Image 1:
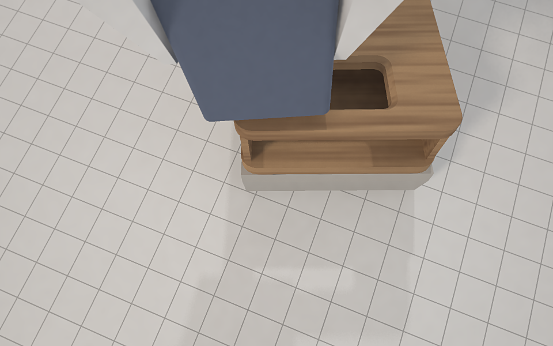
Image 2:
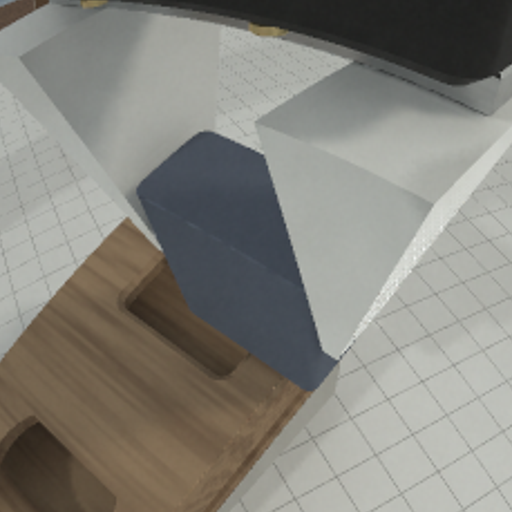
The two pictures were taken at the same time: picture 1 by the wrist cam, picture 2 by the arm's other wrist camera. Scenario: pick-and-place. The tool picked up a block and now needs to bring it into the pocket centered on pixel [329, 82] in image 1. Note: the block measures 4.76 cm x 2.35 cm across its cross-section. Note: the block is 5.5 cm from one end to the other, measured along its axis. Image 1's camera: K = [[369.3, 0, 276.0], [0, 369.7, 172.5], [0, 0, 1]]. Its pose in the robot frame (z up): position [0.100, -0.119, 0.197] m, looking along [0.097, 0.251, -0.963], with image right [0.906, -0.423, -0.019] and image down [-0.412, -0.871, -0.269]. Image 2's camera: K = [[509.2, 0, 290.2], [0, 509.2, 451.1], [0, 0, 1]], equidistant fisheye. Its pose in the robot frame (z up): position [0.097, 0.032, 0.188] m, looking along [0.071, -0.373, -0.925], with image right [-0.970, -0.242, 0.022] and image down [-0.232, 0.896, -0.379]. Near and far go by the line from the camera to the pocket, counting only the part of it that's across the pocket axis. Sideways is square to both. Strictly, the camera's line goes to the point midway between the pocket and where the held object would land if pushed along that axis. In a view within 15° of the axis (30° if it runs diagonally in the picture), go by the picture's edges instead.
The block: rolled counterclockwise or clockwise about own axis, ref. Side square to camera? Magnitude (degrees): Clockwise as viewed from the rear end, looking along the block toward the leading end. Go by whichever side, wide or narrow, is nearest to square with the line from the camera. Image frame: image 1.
Clockwise, 8°

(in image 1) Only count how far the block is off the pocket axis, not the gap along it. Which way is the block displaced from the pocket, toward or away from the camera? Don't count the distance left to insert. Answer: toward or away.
toward

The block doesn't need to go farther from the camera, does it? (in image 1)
Yes, it does.

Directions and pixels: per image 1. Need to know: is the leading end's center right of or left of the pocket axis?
Left

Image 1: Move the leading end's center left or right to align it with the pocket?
Right

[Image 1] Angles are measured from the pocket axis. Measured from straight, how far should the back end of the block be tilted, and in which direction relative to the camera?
2°, away from the camera

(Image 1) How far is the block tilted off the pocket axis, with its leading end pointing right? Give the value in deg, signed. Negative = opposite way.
3
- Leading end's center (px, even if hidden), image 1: (265, 93)
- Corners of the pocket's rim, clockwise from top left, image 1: (270, 60), (385, 58), (394, 105), (269, 107)
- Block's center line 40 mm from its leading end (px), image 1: (251, 6)
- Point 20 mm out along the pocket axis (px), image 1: (335, 44)
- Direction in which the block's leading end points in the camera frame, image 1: [0.08, 0.43, 0.90]
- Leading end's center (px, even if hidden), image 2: (270, 319)
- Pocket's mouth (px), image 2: (191, 308)
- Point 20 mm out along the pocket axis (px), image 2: (172, 274)
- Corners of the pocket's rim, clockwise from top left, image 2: (166, 249), (275, 317), (223, 378), (117, 301)
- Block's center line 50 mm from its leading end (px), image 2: (252, 212)
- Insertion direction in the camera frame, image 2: [0.11, 0.23, 0.97]
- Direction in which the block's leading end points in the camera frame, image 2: [0.04, 0.21, 0.98]
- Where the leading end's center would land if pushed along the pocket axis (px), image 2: (272, 326)
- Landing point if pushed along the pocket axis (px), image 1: (266, 100)

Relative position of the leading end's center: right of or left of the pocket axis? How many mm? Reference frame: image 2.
Right, 20.1 mm

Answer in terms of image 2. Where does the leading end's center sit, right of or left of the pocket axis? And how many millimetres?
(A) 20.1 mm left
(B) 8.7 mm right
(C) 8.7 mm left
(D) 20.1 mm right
D
